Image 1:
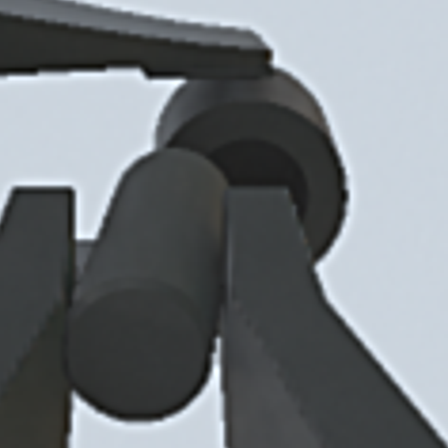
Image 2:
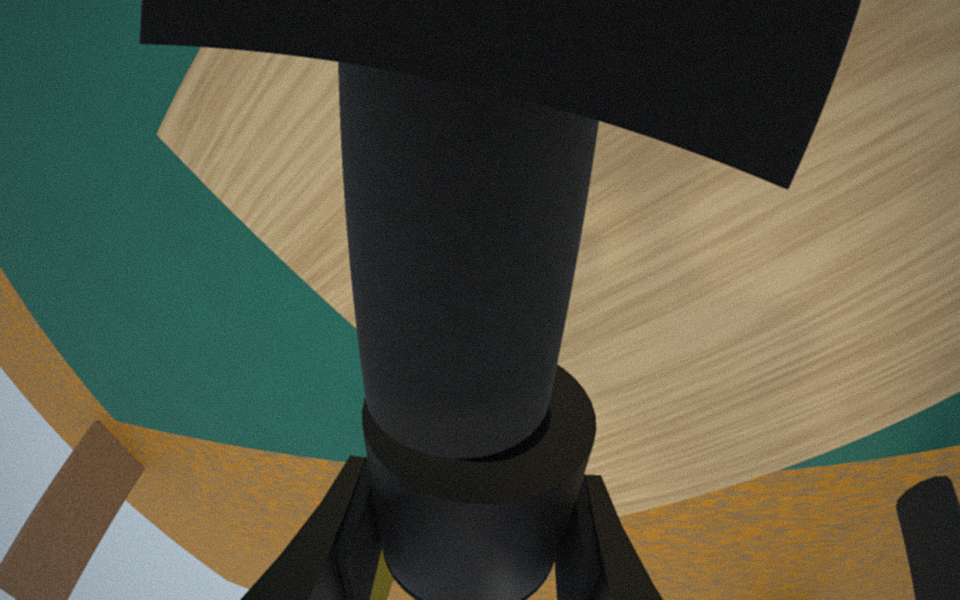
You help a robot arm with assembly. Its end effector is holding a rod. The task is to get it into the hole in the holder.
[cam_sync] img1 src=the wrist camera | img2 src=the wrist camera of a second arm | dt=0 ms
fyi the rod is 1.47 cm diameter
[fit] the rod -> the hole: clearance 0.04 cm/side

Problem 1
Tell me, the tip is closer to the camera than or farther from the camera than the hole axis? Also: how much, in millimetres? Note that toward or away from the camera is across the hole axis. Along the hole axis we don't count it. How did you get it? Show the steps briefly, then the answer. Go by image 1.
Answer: Image 1: tip at x=172, y=204, hole at x=248, y=197
Image 2: tip at x=457, y=393, hole at x=480, y=408
Let g be the gap along the axis, d the offset away from image 1's camera, and s the offset to the right in image 1
s ≈ -9.5 mm
In image 1 it looks -0.3 mm out along the axis: 0.27 g + 0.96 d + 0.08 s = -0.3
In image 2 it looks 1.1 mm out along the axis: 0.73 g + 0.04 d + 0.68 s = 1.1
Solving: g = 10.5 mm, d = -2.5 mm
Answer: 2.5 mm closer
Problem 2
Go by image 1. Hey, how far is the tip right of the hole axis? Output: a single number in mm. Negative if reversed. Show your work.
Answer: Tip at x=172, y=204, hole at x=248, y=197
Gap along the axis ≈ 10.5 mm
Pushed straight in, it lands at x=173, y=182
Its miss has a component of 74.3 px left
Scale that way ≈ 7.81 px/mm
Offset = 74.3 / 7.81 = 9.5 mm
Answer: -9.5
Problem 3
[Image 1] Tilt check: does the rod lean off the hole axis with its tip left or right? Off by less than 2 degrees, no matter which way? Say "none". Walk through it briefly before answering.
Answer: Tip at x=172, y=204
50 mm back along its center line: x=136, y=350
If it were straight, that would be at x=168, y=350
The difference has a component of 31.8 px left
At about 10.77 px/mm, that's 31.8 / 10.77 = 3.0 mm
Its back end leans asin(3.0 / 50) = 3° that way, so its tip points right
Answer: right
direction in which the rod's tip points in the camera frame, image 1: [0.08, -0.27, 0.96]
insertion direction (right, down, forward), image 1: [0.02, -0.27, 0.96]
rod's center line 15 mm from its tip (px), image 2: x=464, y=221
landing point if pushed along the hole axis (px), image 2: x=454, y=475
